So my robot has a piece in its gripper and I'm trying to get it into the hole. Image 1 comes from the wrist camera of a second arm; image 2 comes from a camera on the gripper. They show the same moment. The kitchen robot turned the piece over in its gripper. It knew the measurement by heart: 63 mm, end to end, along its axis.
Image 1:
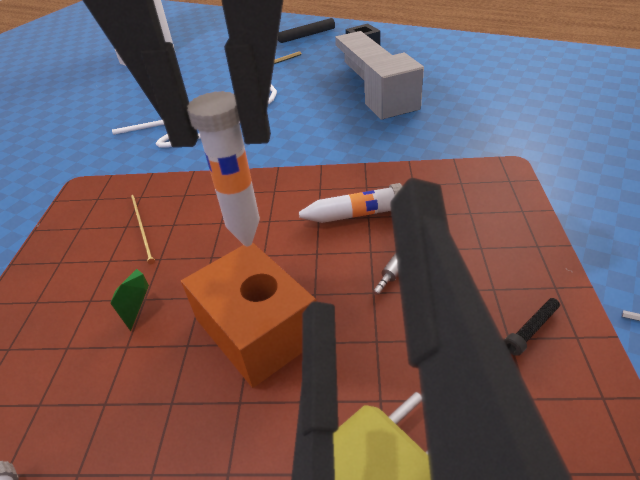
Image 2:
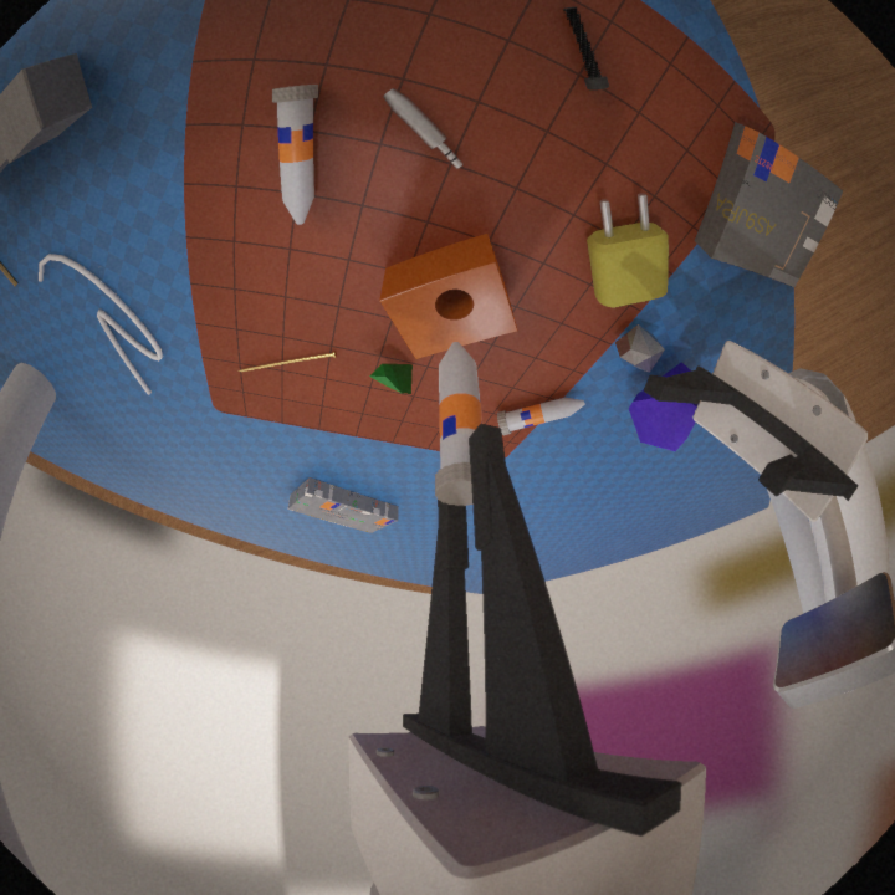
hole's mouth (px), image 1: (258, 287)
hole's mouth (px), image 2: (454, 305)
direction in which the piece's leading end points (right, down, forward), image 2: [-0.01, -0.84, 0.54]
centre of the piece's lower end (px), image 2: (456, 344)
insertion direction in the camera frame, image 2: [-0.01, -0.84, 0.54]
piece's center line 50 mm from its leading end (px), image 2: (462, 454)
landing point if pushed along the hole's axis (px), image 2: (453, 305)
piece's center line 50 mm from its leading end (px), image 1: (222, 138)

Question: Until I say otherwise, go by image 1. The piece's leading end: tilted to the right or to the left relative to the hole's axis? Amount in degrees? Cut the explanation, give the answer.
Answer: right, 0.1°
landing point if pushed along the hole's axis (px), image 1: (258, 286)
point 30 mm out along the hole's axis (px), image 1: (246, 238)
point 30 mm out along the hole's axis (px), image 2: (457, 350)
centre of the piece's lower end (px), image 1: (247, 243)
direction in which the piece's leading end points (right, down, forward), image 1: [0.08, 0.72, 0.69]

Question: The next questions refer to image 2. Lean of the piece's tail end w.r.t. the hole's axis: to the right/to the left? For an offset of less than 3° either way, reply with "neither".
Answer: neither
